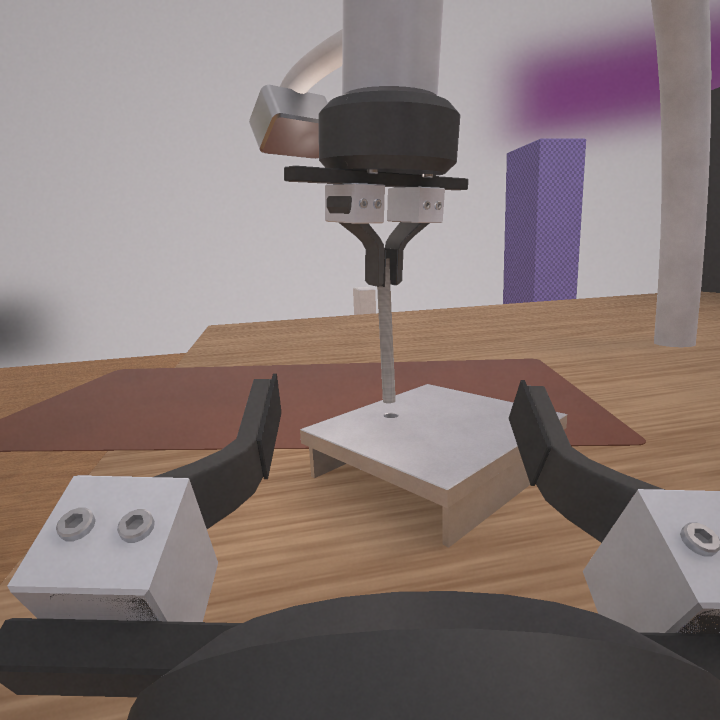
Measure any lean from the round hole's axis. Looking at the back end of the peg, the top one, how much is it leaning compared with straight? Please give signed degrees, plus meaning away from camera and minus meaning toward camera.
+3°
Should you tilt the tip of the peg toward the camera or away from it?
away
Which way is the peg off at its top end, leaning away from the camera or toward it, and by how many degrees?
Away from the camera, 3°
